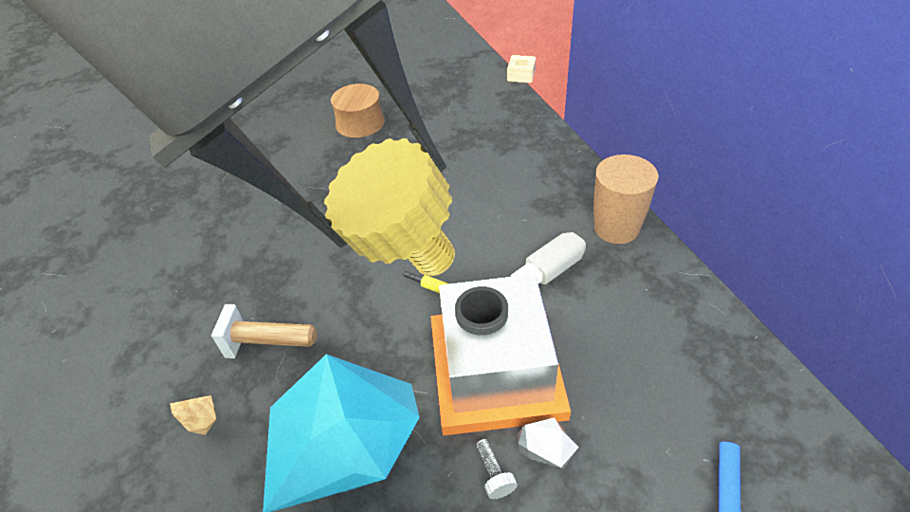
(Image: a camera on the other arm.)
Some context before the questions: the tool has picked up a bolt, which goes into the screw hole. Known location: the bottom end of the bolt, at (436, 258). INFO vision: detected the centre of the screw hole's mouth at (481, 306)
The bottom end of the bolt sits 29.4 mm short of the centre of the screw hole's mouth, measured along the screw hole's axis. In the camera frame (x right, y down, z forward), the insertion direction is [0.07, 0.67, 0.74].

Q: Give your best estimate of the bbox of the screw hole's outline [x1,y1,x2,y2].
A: [460, 290, 502, 323]
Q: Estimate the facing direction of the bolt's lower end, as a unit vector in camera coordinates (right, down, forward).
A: [0.40, 0.50, 0.77]
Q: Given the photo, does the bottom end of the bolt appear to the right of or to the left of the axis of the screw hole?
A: Left
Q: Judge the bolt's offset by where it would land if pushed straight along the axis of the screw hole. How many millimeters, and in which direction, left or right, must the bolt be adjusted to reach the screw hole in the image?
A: 19.6 mm, right
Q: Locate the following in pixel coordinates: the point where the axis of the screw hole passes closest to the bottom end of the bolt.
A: (479, 267)
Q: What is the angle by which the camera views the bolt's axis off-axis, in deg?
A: 40°
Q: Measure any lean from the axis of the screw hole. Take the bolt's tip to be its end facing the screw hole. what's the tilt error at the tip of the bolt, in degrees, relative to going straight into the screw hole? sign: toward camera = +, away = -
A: -8°
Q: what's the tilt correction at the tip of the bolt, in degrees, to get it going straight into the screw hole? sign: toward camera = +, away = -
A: +8°
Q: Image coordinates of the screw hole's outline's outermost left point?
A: (460, 308)
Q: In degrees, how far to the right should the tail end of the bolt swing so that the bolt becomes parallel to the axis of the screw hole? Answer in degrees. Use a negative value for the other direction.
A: 20
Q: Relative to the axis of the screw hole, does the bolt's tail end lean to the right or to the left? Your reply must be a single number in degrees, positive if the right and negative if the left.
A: -20
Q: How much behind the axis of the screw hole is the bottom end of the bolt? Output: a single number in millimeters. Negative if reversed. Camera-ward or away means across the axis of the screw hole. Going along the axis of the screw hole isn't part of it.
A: 7.6
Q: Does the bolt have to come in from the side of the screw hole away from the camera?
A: Yes
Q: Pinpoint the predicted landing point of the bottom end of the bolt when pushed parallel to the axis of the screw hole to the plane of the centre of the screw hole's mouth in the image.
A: (441, 297)
